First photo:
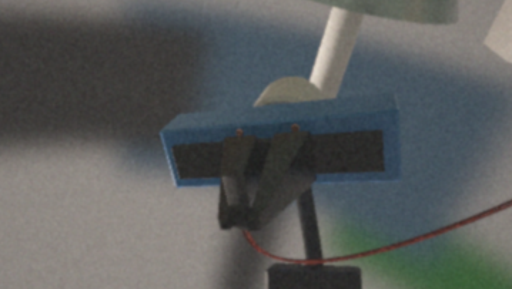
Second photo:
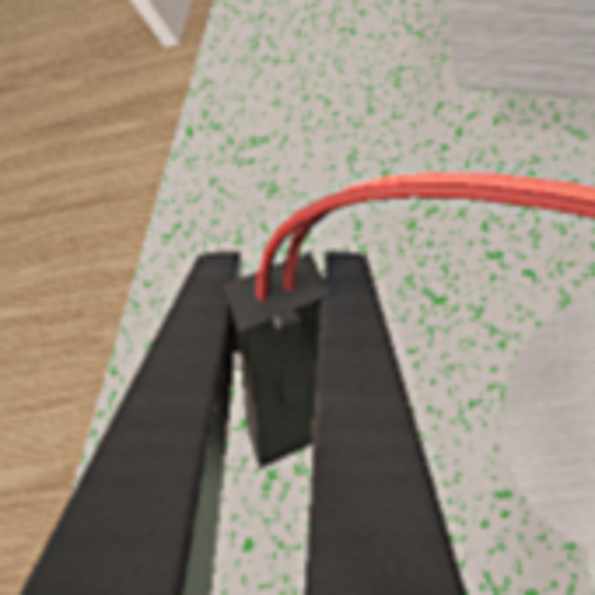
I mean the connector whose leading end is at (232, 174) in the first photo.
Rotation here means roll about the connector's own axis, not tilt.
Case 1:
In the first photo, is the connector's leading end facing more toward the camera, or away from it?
toward
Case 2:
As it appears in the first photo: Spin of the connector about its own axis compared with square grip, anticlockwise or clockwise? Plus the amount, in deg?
clockwise, 24 deg
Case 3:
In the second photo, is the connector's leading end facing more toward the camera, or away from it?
away
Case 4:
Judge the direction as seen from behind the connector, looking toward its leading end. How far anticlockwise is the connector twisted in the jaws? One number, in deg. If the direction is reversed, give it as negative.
24
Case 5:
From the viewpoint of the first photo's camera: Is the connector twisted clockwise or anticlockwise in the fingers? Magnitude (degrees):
clockwise, 24 deg
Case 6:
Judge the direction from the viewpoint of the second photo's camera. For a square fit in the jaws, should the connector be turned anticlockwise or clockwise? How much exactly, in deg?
clockwise, 24 deg
